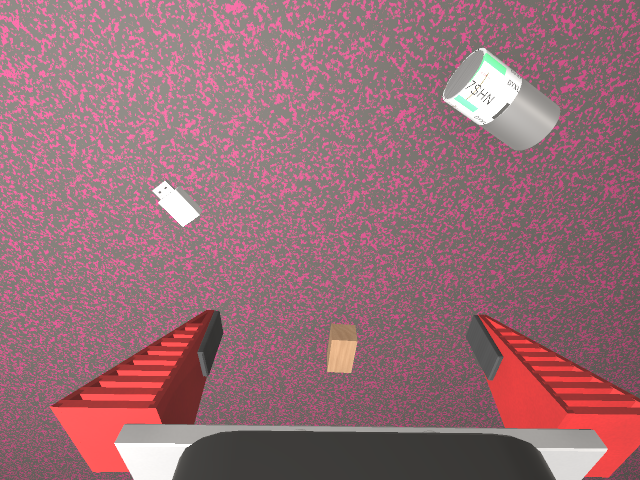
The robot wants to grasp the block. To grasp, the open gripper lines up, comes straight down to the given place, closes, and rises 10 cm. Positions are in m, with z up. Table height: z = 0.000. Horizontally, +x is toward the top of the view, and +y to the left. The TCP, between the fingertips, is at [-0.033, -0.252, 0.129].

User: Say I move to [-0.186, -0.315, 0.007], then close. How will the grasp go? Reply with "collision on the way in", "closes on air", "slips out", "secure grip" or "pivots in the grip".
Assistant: collision on the way in

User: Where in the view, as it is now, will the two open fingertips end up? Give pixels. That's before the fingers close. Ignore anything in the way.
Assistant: [339, 346] and [446, 348]
